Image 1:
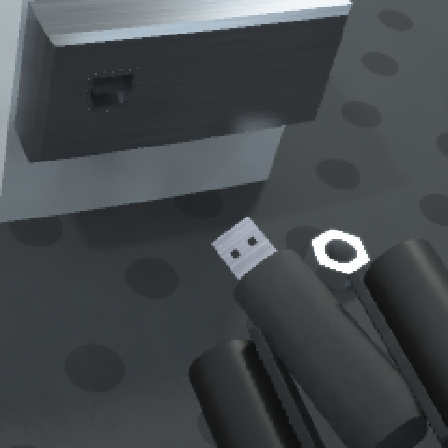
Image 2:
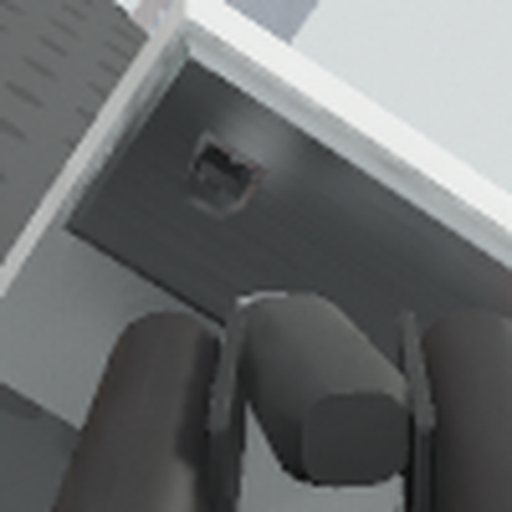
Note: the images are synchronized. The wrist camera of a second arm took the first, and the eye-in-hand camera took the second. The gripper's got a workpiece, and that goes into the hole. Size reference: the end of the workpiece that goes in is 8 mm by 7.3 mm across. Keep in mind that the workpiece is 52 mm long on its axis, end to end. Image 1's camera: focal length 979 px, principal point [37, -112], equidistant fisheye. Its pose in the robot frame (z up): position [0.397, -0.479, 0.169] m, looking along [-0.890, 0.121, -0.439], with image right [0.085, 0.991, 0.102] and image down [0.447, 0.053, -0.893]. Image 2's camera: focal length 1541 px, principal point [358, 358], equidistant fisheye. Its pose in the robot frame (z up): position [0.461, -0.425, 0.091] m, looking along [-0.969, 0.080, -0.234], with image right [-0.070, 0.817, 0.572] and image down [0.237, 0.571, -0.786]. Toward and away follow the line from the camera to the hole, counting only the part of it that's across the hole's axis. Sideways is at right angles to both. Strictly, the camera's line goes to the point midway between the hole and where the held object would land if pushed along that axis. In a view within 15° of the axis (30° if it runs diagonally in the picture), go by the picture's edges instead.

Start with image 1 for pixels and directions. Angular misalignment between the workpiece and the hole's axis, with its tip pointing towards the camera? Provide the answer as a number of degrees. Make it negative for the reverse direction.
-8

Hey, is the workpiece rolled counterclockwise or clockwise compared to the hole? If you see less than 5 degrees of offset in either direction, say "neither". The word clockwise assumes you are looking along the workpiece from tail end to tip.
counterclockwise

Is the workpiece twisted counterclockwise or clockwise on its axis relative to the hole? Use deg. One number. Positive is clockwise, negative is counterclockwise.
-35

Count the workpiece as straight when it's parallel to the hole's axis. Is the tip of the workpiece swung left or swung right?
It's swung left.

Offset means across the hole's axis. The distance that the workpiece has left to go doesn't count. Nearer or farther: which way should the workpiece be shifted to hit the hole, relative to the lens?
Nearer

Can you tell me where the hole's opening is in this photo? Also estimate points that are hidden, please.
[110, 91]

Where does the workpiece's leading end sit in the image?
[236, 240]

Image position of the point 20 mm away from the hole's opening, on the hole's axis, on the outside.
[147, 155]

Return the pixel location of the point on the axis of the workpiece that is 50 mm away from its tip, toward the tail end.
[392, 432]

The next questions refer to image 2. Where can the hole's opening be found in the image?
[218, 179]

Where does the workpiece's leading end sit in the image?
[272, 324]

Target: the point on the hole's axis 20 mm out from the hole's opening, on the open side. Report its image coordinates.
[219, 215]

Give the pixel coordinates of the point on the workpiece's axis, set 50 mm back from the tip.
[350, 433]

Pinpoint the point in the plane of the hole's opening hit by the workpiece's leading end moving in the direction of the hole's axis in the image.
[259, 229]

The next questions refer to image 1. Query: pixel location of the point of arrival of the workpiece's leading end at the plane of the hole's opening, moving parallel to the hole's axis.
[149, 97]
